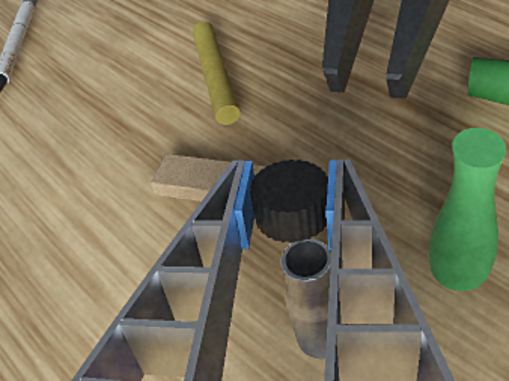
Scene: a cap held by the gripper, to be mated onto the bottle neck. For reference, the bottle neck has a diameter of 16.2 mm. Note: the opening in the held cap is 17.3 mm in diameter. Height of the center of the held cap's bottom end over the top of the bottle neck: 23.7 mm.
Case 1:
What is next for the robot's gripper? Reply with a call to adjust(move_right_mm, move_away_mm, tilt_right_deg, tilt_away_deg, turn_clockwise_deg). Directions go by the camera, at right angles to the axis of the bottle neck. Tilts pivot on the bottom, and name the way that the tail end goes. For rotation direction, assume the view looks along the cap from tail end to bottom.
adjust(1.2, 0.3, -4, -9, 0)
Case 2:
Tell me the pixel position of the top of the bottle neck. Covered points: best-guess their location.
(306, 258)
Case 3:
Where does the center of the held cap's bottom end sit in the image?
(293, 214)
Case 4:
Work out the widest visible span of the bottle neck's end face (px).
51
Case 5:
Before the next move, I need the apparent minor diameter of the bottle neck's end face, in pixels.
43
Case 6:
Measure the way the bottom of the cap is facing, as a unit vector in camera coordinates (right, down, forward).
[0.01, 0.75, 0.66]
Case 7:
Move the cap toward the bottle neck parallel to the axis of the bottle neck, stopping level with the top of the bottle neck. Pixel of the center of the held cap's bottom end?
(302, 260)
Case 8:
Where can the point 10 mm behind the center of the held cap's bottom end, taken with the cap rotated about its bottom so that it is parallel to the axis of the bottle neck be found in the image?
(288, 192)
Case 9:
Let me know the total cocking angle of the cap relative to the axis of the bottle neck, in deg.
10
